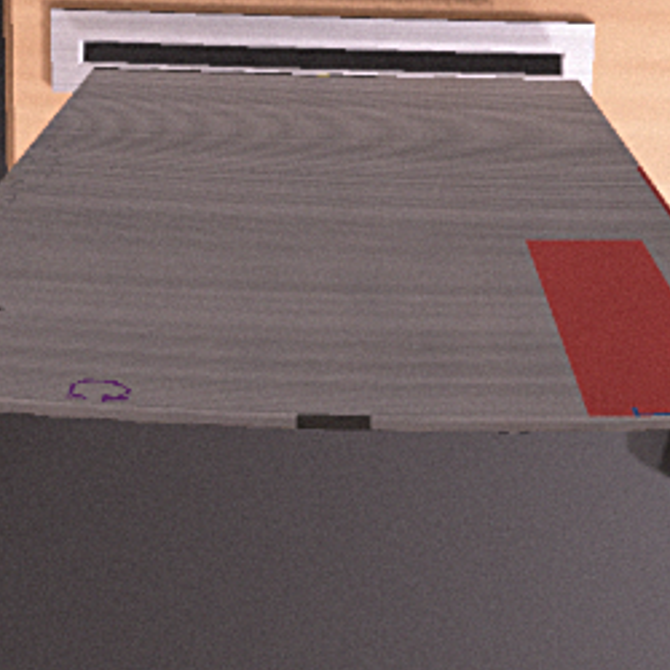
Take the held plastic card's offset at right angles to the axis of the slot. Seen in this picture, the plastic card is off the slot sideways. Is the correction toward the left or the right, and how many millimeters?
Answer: Toward the left, 2 mm
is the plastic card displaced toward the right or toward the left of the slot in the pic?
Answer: toward the right
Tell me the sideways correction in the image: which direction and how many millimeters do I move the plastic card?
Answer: Left, 2 mm
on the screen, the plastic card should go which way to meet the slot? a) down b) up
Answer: b
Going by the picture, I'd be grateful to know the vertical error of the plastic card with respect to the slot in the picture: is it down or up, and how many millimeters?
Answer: Down, 1 mm
